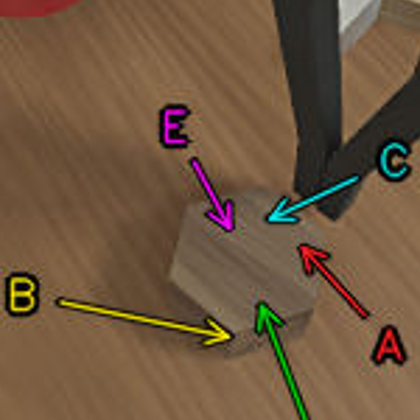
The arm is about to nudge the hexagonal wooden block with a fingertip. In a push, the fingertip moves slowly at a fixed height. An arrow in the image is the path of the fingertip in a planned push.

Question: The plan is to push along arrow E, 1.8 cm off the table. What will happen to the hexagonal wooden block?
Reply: It slides along with almost no turn.
